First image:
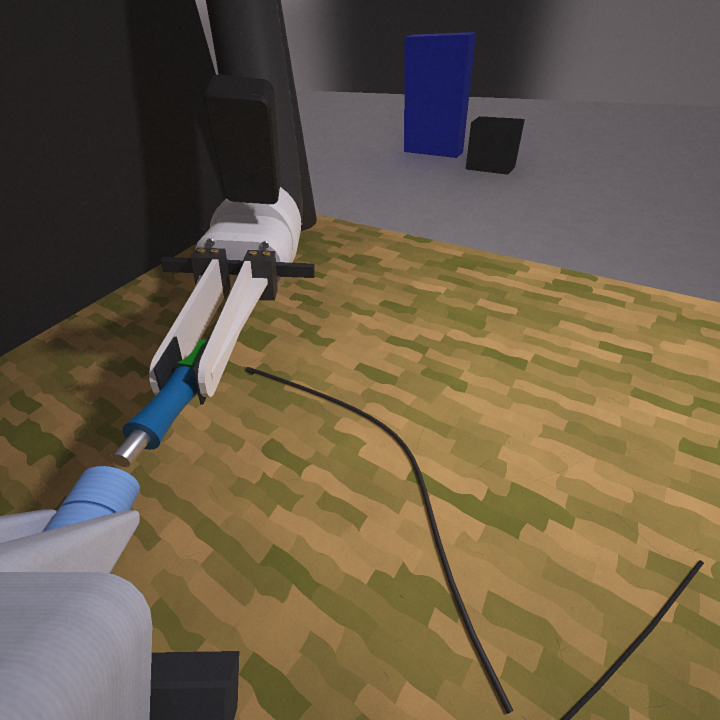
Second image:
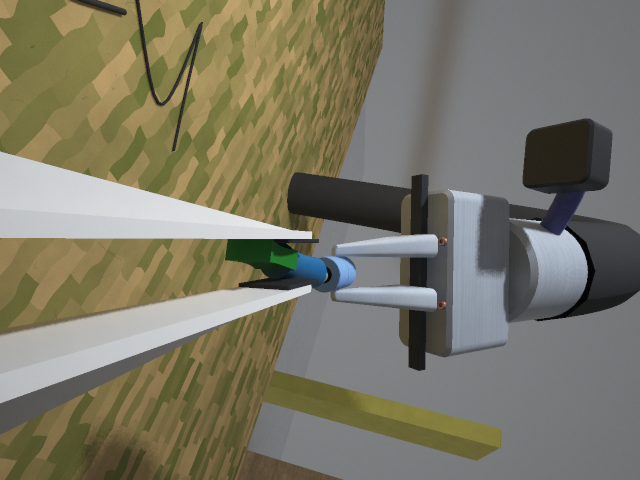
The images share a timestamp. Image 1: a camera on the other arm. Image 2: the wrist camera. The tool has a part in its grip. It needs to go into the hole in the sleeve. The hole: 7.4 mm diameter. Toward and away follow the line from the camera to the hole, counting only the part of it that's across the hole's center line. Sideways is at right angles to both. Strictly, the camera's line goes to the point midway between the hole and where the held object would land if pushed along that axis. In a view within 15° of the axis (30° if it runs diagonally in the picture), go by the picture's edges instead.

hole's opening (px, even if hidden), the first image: (111, 482)
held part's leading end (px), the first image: (120, 460)
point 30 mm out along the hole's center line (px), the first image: (151, 414)
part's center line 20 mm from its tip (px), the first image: (156, 418)
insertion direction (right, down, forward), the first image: [0.04, 0.60, -0.80]
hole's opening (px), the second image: (323, 274)
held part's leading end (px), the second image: (321, 275)
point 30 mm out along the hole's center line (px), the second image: (295, 278)
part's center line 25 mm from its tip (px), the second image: (298, 267)
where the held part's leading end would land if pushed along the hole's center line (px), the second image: (326, 274)
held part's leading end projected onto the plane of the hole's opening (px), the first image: (109, 479)

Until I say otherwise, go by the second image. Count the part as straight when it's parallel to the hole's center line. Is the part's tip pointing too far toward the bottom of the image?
Yes

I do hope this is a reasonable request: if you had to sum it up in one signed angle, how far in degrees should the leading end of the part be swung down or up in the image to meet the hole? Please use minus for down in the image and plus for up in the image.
+10°

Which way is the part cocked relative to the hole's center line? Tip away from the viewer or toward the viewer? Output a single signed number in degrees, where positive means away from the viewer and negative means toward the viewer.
+2

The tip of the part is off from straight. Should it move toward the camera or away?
toward

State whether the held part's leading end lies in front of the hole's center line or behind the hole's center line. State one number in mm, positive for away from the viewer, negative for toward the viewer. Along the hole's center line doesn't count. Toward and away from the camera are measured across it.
-1.5

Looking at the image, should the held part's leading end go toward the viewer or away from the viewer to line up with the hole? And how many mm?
away, 1.5 mm

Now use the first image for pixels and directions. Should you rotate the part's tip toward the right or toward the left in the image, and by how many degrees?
Toward the right, 9°
